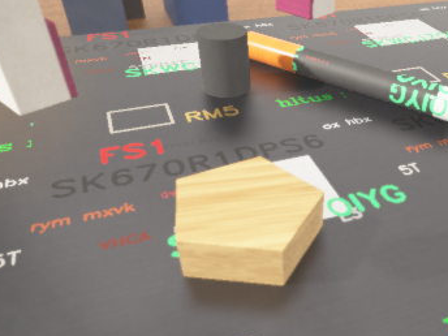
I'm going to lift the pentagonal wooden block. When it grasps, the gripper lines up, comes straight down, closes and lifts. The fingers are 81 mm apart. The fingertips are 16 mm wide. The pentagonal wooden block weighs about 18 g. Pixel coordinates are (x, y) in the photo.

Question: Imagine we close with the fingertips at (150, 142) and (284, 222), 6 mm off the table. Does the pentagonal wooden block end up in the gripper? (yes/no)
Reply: no
